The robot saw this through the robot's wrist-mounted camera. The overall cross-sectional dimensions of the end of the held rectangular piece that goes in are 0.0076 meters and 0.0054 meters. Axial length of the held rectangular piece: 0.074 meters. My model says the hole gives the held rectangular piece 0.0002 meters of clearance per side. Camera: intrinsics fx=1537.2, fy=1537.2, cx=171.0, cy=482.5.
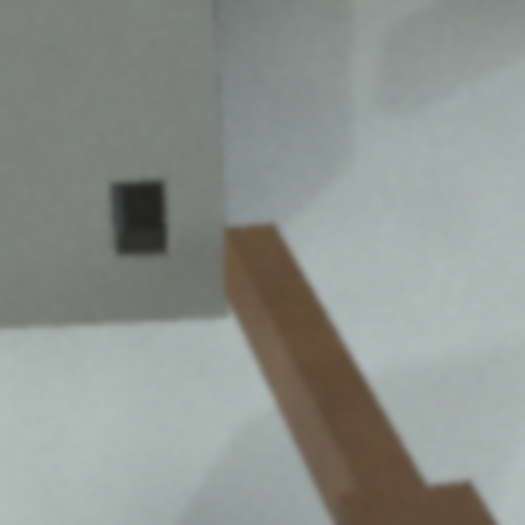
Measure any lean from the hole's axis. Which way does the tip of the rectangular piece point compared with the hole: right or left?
Left
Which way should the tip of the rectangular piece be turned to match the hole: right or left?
Right
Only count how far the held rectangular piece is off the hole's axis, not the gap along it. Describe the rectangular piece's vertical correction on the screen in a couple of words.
Move it up
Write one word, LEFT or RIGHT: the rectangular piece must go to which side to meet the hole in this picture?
LEFT
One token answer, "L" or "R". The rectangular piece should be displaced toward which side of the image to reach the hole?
L
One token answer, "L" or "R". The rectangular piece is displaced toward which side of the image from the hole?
R
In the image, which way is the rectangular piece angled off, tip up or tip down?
Tip up
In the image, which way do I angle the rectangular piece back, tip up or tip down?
Tip down
